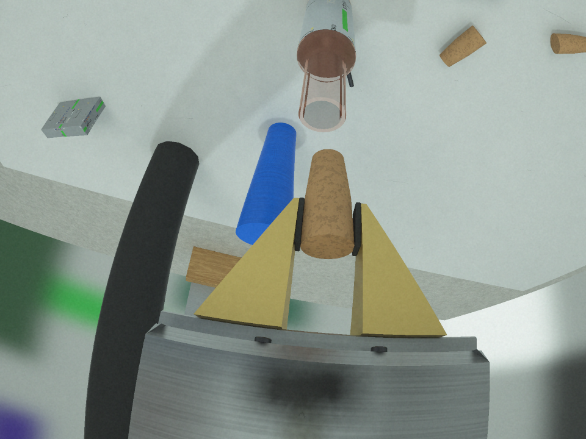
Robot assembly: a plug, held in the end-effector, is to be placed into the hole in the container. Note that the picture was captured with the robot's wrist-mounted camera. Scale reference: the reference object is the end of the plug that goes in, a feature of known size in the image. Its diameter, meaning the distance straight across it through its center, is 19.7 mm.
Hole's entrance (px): (322, 115)
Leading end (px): (328, 160)
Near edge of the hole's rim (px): (322, 100)
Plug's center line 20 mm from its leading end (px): (328, 194)
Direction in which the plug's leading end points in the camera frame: [0.07, -0.85, 0.53]
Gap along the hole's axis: 30.9 mm
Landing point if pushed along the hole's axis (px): (330, 116)
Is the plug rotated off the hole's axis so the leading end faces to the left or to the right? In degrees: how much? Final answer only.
3 degrees left
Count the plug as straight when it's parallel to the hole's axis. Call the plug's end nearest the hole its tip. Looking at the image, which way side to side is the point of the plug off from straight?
Left
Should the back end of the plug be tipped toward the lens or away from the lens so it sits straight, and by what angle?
Away from the lens, 3°
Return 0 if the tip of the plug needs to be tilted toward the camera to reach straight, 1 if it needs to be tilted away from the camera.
0
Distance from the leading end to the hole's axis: 4.3 mm
